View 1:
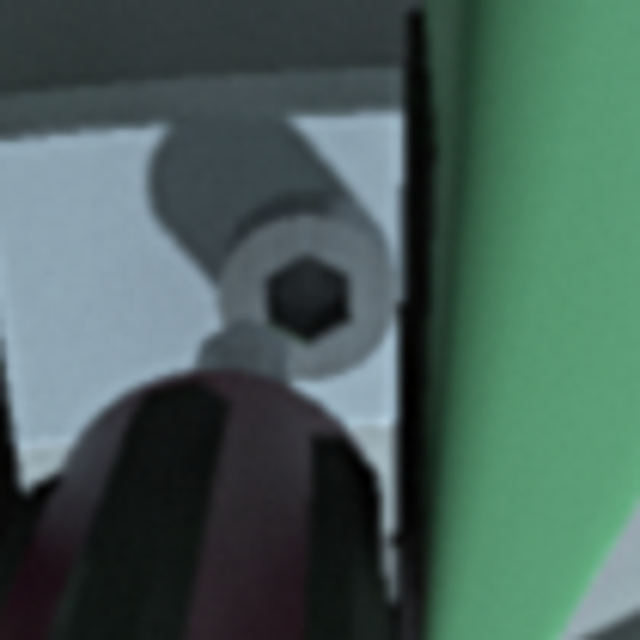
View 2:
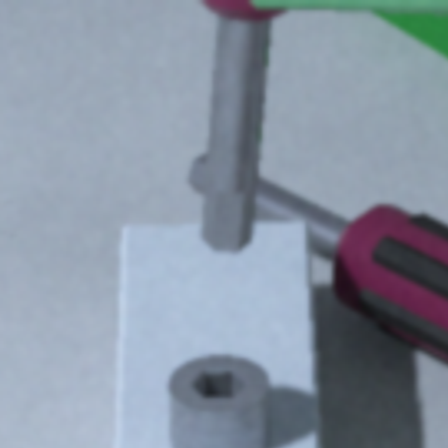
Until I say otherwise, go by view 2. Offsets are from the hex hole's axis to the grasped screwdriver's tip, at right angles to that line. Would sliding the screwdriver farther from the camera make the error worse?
Yes
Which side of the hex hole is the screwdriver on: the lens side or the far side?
the far side
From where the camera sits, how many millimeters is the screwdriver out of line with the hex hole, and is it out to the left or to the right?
1.4 mm, to the right
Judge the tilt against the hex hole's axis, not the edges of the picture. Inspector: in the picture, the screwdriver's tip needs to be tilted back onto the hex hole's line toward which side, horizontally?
Right
